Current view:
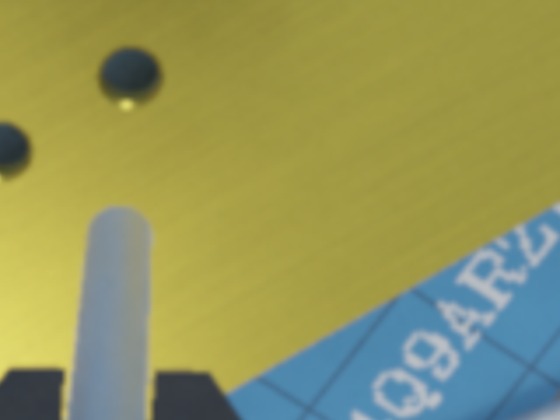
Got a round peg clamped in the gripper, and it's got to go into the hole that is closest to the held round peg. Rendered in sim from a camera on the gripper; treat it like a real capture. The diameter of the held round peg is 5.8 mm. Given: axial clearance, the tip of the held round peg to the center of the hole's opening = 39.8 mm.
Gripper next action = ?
It's lined up and straight, so slide it straight in.
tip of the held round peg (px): [119, 235]
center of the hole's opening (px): [130, 76]
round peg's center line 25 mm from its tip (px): [108, 387]
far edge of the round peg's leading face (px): [117, 265]
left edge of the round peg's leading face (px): [86, 234]
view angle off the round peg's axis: 26°
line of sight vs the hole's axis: 21°
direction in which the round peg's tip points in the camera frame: [-0.11, -0.19, 0.97]
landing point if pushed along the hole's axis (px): [130, 77]
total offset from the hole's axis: 0.0 cm
